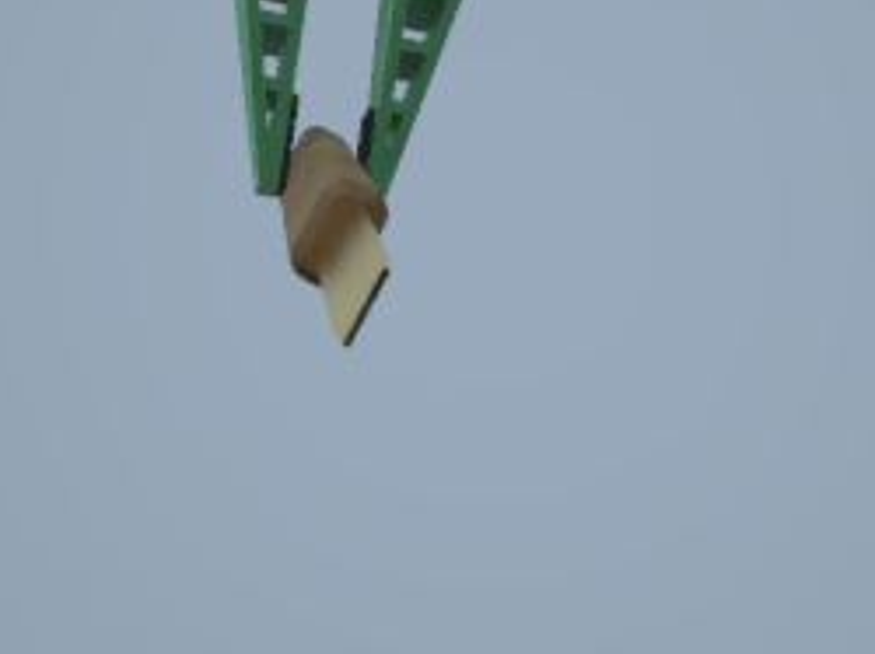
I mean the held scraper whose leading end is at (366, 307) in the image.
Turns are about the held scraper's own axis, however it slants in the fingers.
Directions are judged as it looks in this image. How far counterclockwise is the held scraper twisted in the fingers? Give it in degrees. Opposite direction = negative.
-17.4

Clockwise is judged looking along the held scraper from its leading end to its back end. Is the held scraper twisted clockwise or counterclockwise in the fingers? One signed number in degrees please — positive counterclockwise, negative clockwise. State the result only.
-17.4

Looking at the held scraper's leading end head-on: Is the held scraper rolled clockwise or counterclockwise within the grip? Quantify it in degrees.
Clockwise, 17.4°
